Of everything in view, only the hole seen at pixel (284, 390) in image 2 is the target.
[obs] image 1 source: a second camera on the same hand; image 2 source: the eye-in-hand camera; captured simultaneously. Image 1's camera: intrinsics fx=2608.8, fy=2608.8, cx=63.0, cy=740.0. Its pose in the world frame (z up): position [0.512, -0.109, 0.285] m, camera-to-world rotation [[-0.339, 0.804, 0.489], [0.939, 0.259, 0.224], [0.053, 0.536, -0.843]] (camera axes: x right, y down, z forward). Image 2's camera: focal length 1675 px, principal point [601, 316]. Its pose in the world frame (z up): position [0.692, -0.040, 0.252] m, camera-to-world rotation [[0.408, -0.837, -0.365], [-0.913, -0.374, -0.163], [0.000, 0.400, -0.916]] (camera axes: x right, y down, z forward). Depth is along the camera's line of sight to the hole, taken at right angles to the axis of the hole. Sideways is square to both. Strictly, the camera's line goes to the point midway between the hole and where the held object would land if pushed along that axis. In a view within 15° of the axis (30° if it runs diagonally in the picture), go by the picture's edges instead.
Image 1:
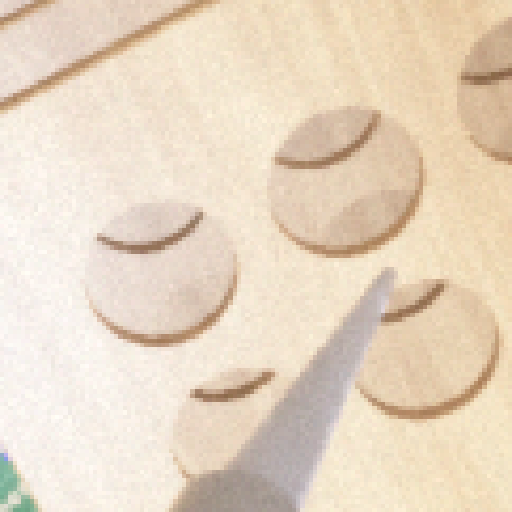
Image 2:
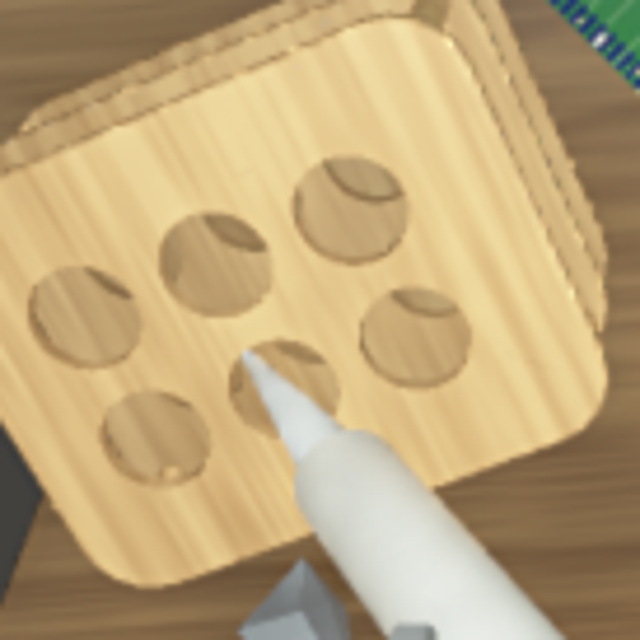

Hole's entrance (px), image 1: [345, 183]
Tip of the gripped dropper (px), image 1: [389, 273]
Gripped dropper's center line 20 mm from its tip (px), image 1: [328, 378]
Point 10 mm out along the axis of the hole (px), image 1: [361, 221]
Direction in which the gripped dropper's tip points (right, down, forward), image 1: [0.36, -0.60, 0.71]
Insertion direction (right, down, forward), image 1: [-0.05, -0.54, 0.84]
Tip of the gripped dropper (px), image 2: [247, 355]
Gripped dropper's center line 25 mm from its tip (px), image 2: [297, 418]
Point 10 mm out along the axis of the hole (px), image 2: [270, 424]
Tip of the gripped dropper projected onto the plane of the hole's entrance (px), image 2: [255, 339]
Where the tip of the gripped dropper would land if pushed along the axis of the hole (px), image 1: [381, 254]
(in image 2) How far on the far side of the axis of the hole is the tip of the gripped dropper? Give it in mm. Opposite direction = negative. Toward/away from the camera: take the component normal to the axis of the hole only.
-5.4
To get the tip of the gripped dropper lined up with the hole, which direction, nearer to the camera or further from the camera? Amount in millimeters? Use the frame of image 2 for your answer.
5.4 mm further
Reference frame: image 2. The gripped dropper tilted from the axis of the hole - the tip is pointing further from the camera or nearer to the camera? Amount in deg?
16° further
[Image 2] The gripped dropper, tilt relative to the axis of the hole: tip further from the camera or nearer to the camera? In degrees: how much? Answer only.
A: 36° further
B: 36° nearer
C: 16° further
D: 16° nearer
C
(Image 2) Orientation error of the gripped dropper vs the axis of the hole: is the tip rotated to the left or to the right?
Left
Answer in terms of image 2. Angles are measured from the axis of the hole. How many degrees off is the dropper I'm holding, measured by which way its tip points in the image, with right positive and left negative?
-20°
